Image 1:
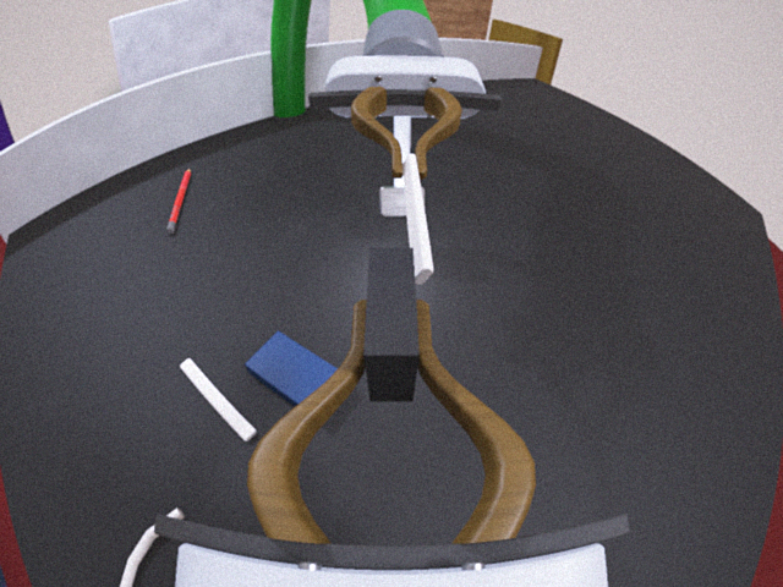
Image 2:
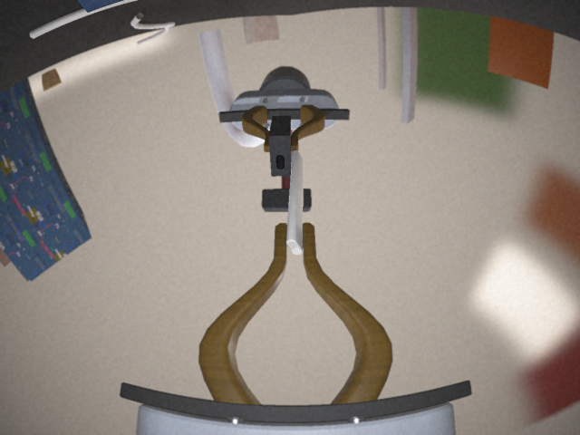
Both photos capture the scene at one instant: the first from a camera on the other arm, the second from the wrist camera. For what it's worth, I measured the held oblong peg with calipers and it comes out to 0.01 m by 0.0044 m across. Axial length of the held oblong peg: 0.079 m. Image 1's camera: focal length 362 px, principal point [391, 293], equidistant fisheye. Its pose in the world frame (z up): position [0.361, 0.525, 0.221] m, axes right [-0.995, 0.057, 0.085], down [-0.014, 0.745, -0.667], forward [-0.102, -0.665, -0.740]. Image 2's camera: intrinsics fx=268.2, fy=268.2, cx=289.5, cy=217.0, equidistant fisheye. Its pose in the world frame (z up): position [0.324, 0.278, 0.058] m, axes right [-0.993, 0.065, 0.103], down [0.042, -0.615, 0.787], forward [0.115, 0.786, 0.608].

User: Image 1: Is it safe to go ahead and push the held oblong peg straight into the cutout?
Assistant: Not yet. Turn the held oblong peg 27 degrees clockwise, as seen from its tail end. Shift the held oblong peg 11.1 mm left and 6.0 mm closer to the camera. Then slide it straight in.
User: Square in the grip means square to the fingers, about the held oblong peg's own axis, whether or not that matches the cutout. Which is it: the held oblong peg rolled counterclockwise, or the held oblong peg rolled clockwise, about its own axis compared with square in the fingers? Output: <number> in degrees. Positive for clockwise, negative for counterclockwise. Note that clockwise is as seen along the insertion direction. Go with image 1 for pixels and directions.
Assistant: -27
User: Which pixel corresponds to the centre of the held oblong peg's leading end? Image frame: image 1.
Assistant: [423, 276]
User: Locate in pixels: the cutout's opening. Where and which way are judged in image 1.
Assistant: [391, 270]
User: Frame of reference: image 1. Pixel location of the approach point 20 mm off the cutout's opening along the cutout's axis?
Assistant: [391, 232]
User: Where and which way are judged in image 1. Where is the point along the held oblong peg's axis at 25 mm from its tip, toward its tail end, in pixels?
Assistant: [417, 230]
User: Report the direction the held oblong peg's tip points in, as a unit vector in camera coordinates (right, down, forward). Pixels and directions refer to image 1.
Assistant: [0.03, 0.78, -0.62]
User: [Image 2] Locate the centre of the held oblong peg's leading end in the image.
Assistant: [297, 156]
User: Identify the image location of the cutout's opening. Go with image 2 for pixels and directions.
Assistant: [280, 162]
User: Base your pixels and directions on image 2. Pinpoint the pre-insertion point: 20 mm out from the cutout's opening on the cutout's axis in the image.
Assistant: [279, 178]
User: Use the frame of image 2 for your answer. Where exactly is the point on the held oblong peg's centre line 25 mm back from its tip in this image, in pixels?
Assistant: [296, 177]
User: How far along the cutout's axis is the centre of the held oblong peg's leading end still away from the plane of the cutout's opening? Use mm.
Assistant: 2.0 mm
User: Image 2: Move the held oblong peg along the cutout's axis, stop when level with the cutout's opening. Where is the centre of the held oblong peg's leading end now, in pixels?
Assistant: [297, 154]
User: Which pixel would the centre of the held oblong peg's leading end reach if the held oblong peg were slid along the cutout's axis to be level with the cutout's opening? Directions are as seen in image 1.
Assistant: [423, 281]
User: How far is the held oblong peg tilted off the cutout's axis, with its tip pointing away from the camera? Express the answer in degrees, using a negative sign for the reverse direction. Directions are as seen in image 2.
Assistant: -1
